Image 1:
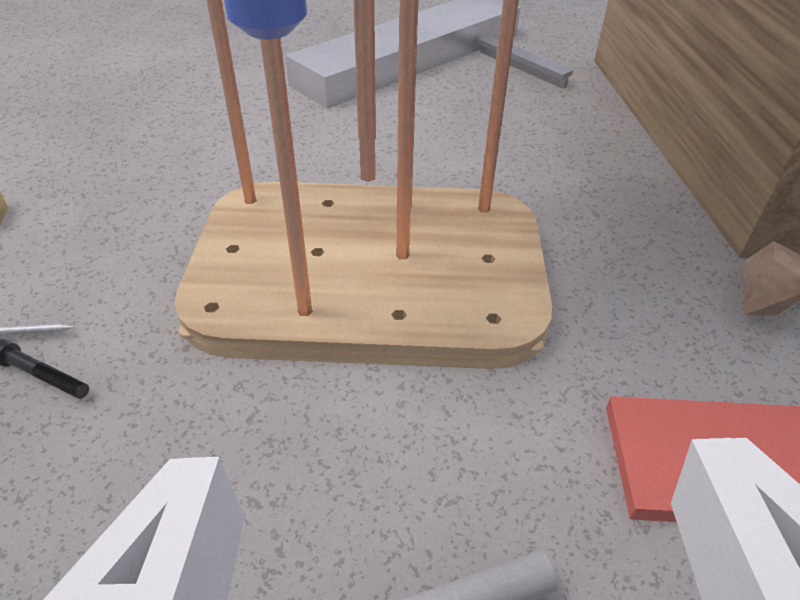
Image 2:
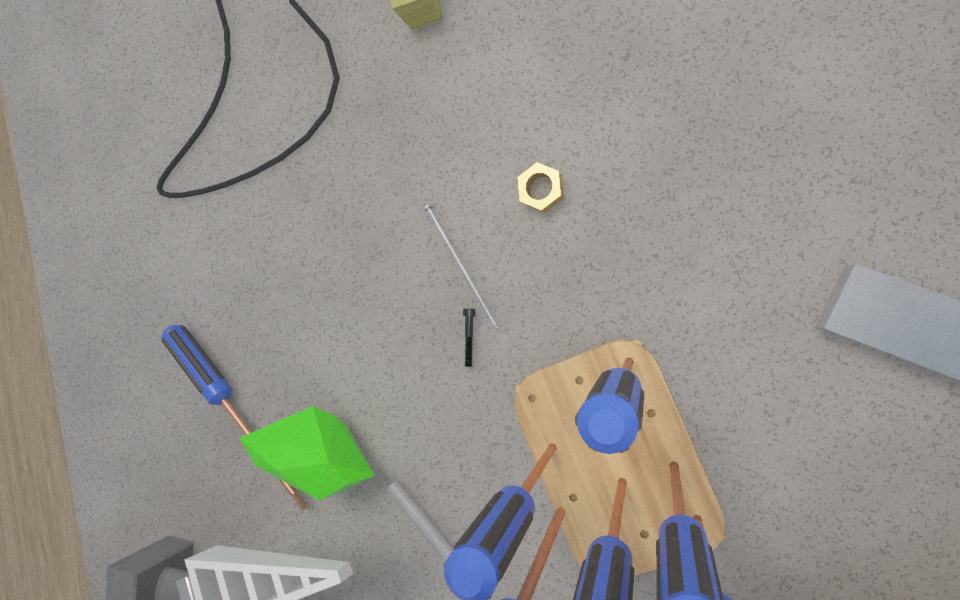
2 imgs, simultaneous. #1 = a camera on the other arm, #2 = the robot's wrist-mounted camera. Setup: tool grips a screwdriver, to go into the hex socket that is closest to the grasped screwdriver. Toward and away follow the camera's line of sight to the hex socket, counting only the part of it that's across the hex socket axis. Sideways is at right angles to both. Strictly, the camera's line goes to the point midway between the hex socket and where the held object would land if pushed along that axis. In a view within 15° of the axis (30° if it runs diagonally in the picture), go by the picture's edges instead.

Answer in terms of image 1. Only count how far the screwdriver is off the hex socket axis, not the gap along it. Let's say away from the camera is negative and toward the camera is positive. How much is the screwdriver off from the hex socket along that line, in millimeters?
-4.2 mm

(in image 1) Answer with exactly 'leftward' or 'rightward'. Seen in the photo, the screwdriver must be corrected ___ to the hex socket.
rightward

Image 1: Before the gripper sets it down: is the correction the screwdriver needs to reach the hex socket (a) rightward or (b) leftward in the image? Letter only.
a
